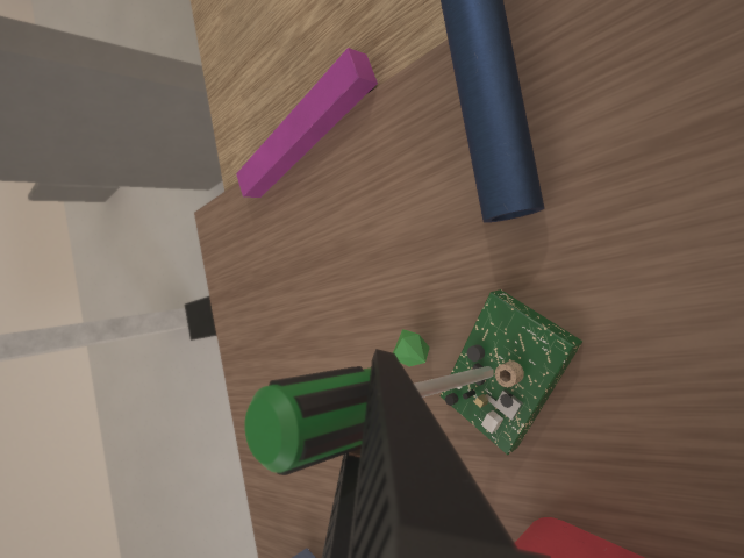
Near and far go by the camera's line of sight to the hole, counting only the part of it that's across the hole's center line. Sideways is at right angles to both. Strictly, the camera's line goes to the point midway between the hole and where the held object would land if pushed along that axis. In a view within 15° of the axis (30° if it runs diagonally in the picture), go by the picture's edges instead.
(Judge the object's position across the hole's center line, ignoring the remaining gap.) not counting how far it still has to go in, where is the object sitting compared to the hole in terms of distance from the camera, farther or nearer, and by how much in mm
farther, 4.0 mm

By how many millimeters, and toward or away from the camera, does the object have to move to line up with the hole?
4.0 mm toward the camera.

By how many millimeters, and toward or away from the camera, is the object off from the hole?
4.0 mm away from the camera.

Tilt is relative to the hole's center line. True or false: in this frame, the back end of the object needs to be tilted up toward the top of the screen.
False

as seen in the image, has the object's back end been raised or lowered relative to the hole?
it's been raised.

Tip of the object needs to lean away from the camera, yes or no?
No

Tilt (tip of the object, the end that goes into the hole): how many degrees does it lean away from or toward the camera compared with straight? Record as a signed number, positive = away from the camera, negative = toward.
5°

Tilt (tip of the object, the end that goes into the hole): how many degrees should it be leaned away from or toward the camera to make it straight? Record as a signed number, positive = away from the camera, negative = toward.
-5°

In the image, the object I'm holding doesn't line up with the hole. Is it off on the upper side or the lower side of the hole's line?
upper

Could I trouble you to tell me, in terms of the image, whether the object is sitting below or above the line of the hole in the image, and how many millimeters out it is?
Above, 4.9 mm

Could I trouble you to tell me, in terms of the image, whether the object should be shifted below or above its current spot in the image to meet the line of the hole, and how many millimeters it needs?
Below, 4.9 mm
